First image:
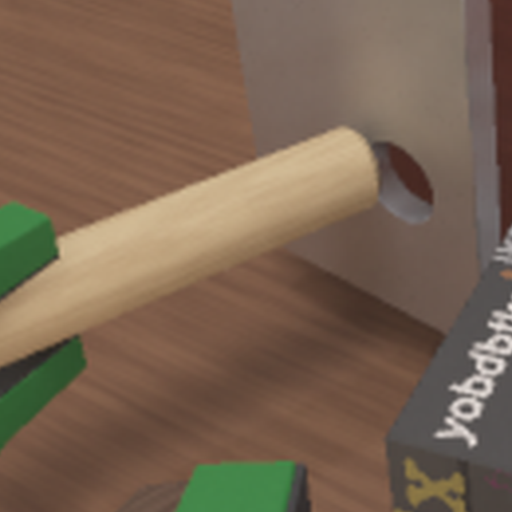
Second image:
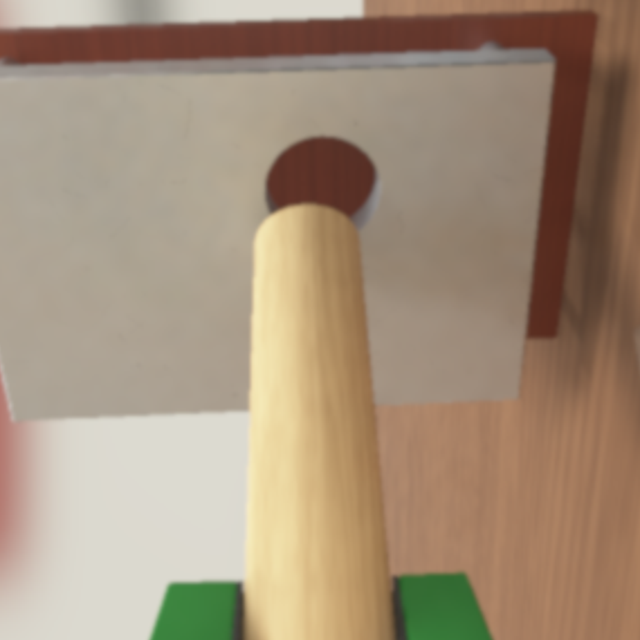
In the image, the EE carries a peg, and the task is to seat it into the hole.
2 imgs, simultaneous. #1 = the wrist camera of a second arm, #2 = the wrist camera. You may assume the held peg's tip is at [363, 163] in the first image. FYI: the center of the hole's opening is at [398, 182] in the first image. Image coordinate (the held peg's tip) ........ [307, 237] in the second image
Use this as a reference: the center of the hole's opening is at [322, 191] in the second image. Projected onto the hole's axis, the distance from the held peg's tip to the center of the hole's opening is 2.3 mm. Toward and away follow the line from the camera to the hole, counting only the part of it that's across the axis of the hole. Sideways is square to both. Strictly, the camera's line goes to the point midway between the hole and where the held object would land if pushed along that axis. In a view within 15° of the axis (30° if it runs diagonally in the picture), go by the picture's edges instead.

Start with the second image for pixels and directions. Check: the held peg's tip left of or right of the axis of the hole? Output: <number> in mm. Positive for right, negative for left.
-3.6
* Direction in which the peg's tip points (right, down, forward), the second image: [-0.03, -0.72, 0.69]
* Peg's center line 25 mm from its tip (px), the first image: [263, 204]
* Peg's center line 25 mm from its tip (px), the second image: [310, 338]

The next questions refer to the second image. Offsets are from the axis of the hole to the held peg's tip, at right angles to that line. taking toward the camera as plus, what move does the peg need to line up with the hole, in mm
+8.0 mm
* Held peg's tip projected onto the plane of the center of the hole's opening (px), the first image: [370, 159]

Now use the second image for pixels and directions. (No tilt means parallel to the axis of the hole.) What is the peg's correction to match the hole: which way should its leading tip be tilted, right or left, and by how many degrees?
Left, 2 degrees
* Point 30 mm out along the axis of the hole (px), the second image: [331, 267]

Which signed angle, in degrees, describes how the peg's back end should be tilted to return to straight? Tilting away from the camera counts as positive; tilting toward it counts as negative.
-16°
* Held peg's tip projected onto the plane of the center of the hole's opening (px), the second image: [307, 232]

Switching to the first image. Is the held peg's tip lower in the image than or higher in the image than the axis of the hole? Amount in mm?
8.0 mm higher

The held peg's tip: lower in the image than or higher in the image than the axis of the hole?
Higher
